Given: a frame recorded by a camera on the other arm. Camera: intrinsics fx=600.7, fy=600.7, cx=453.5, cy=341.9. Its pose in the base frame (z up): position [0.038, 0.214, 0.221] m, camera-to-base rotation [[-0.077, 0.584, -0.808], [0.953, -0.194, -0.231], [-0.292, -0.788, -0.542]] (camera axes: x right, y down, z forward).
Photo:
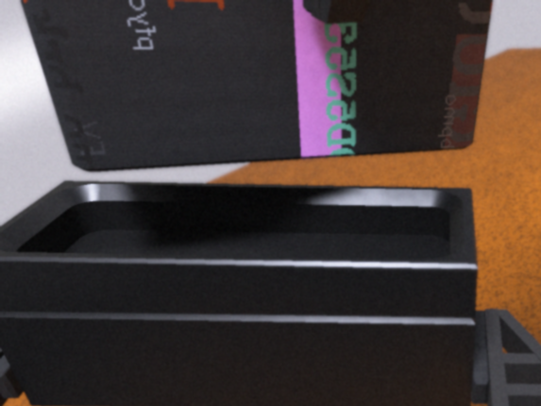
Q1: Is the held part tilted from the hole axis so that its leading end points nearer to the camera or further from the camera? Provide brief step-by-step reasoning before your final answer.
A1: If it were straight, the held part would be seen about 73° from end-on
It's seen about 67° from end-on
Its back end leans 73 - 67 = 6° nearer to the camera, so its leading end points further from the camera
Final answer: Further
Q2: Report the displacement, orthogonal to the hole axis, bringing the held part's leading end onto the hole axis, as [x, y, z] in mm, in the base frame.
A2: [13.6, -2.9, 0.9]
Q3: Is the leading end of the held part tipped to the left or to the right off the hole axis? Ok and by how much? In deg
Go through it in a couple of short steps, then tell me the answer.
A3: Leading end at [286, 136]
10 mm back along its center line: [282, 70]
If it were straight, that would be at [277, 68]
The difference has a component of 4.5 px to the right
At about 6.96 px/mm, that's 4.5 / 6.96 = 0.6 mm
Its back end leans asin(0.6 / 10) = 3° that way, so its leading end points to the left
Final answer: 3° left
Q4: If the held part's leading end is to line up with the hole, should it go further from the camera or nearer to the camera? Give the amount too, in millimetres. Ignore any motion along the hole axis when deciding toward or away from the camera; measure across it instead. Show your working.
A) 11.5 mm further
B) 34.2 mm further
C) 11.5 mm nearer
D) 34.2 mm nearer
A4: Leading end at [286, 136], hole at [246, 217]
Gap along the axis ≈ 7.7 mm
Pushed straight in, it lands at [293, 184]
Its miss has a component of 28.6 px further from the camera
Scale that way ≈ 2.48 px/mm
Offset = 28.6 / 2.48 = 11.5 mm
Final answer: C
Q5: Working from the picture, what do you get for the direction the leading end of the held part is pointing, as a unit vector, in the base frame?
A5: [-0.08, -0.41, -0.91]
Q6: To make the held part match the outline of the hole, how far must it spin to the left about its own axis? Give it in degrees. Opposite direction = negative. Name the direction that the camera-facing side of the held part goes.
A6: +23
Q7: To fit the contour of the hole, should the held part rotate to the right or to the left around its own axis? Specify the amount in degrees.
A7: 23° left
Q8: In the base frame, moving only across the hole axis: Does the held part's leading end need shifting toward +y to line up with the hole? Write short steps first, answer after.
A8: Move to the right ≈ -7.9 mm, along [-0.37, 0.88, -0.29]
Move further from the camera ≈ -11.5 mm, along [-0.93, -0.35, 0.12]
y: -7.9 × 0.88 + -11.5 × -0.35 = -2.9 mm
Final answer: No
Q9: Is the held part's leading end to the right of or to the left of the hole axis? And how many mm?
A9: 7.9 mm right
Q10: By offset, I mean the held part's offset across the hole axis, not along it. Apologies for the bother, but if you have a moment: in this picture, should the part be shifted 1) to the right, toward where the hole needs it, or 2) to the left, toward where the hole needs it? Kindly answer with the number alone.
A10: 2
